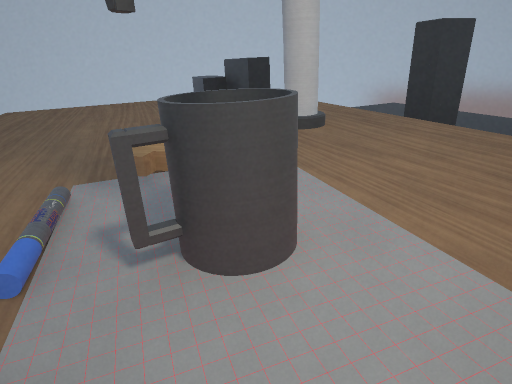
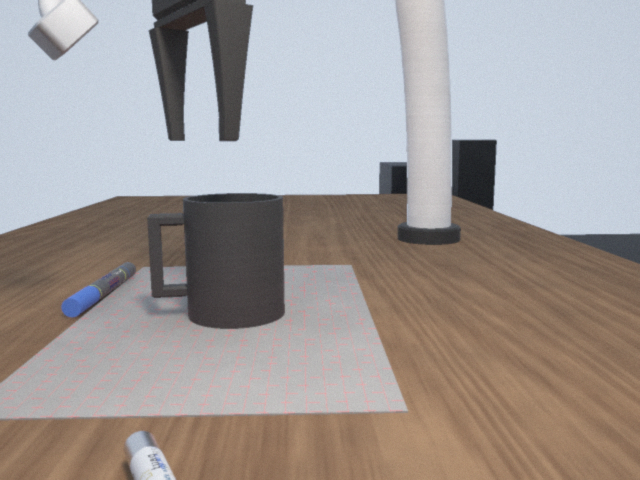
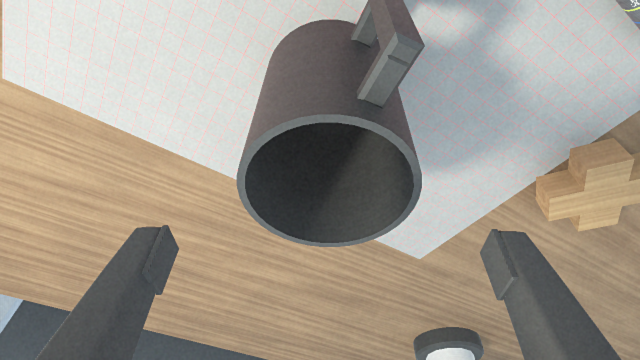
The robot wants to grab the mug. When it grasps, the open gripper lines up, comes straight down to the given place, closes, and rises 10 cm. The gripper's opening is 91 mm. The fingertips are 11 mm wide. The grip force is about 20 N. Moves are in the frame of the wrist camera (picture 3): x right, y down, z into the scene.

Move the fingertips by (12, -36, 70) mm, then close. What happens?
A finger hits the mug on the way in.

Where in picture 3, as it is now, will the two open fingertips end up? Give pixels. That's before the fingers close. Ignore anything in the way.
(256, 141) and (441, 142)

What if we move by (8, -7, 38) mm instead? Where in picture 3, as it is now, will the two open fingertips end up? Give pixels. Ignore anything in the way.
(232, 203) and (459, 205)

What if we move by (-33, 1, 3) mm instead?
(72, 236) and (370, 240)

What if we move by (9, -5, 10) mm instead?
(214, 216) and (497, 219)

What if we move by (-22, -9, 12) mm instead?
(122, 204) and (399, 207)
